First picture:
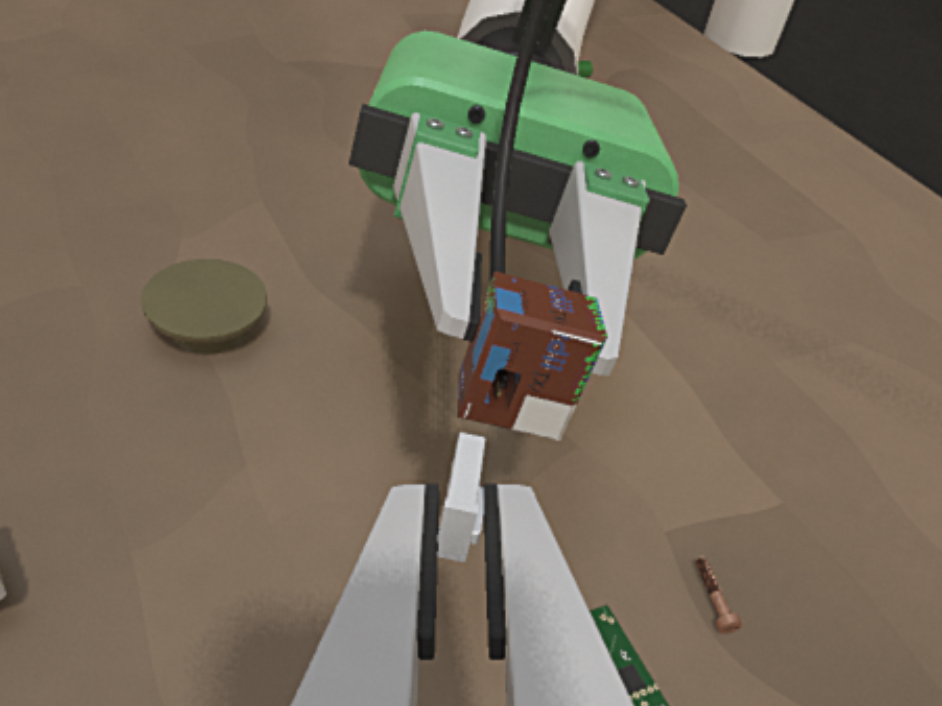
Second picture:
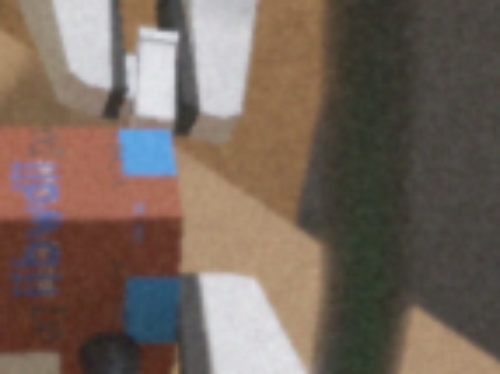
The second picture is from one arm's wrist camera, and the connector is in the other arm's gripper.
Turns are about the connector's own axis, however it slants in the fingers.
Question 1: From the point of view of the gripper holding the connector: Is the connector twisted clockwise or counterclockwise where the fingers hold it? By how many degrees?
clockwise, 10°
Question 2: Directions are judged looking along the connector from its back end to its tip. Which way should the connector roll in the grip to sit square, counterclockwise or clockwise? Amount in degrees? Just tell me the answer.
counterclockwise, 10°
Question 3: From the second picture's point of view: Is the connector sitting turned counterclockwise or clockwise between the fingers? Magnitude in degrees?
counterclockwise, 10°
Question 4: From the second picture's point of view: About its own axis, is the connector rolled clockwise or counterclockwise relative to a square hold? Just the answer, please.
counterclockwise
